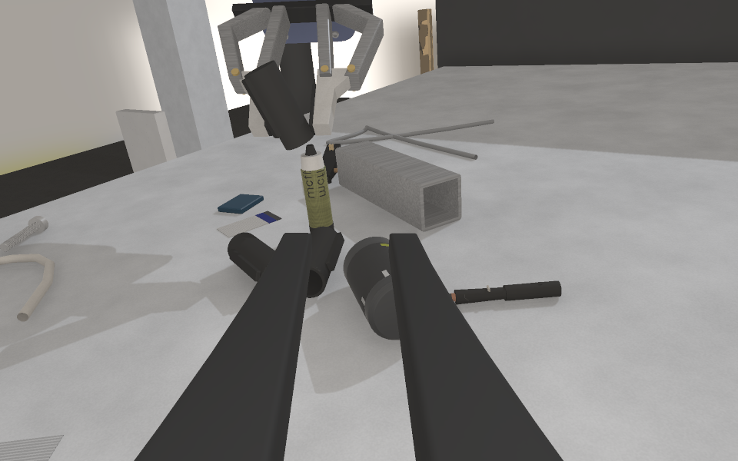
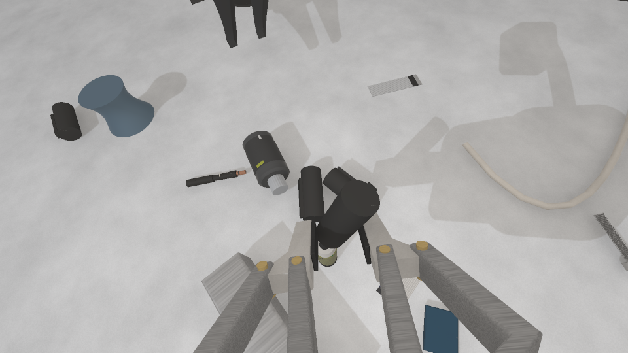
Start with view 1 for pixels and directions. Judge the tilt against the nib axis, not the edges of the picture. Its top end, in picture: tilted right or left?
left
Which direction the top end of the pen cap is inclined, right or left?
It is inclined to the left.
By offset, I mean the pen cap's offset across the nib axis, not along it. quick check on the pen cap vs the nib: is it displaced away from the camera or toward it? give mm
toward the camera, 3 mm
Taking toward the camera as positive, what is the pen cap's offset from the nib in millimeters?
3 mm
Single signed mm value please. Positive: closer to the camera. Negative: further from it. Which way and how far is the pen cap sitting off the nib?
3
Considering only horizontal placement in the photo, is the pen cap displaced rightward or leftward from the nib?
It's displaced leftward.
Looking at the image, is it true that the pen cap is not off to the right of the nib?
Yes
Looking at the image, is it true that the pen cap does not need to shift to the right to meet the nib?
No
